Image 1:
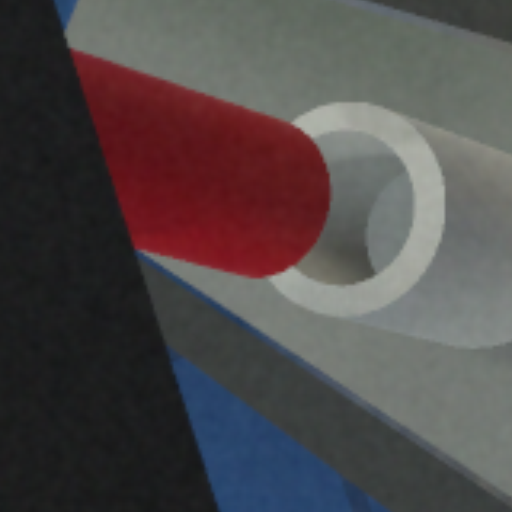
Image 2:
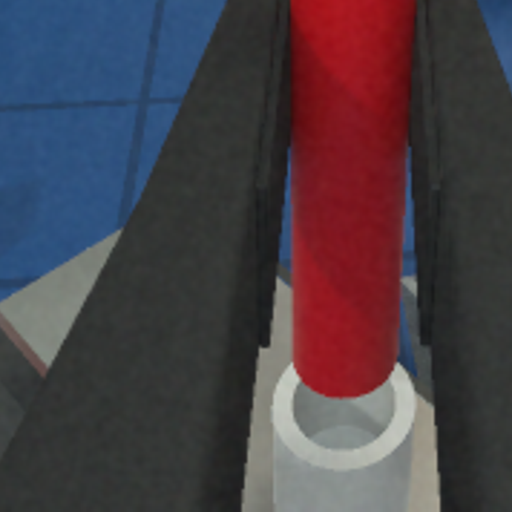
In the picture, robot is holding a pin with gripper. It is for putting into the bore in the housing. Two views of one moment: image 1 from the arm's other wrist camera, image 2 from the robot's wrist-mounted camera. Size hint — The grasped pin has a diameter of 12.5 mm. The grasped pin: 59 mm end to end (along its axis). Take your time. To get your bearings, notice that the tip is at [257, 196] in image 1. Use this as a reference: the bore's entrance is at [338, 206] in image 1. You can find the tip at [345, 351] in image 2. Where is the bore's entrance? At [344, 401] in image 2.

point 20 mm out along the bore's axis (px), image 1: [163, 152]
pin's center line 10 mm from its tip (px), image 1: [164, 169]
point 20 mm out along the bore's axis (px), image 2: [347, 280]
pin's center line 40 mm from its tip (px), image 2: [351, 72]
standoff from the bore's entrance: 10.1 mm
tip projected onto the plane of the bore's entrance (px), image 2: [343, 411]
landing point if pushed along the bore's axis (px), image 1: [342, 222]
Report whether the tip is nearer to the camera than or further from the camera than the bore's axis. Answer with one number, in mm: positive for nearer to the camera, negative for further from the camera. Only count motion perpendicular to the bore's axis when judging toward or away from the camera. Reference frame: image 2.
1.4
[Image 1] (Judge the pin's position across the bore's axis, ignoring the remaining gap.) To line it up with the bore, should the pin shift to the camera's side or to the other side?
the other side
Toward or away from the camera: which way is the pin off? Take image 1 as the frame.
Toward the camera
